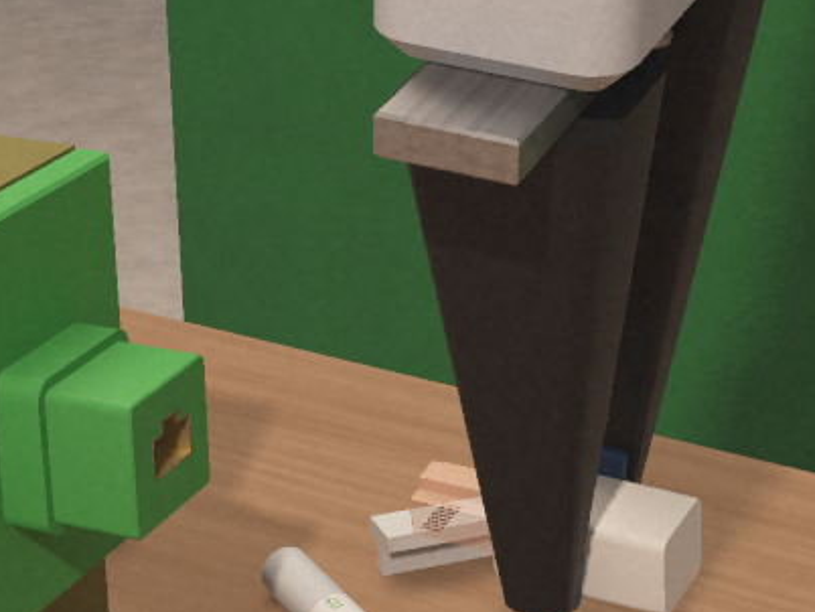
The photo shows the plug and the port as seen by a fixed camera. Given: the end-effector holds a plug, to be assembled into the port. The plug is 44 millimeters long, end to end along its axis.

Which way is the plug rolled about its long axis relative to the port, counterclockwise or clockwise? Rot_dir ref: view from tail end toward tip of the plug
Counterclockwise
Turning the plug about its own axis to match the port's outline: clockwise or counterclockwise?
Clockwise
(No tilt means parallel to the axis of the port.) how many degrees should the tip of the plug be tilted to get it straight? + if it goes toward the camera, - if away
+3°
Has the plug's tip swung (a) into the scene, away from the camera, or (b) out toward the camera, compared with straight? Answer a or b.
a
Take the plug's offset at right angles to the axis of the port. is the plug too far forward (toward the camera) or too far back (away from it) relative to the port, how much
too far back, 4 mm
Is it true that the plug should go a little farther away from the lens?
No
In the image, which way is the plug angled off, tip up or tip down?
Tip up
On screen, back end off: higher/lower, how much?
Lower, 2°
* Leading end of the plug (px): (427, 497)
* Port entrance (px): (172, 446)
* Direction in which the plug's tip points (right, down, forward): [-0.86, -0.19, 0.47]
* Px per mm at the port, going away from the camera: 2.8
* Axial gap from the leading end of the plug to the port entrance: 45 mm
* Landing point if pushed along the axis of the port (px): (183, 451)
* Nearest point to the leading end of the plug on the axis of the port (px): (418, 493)
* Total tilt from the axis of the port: 4 degrees
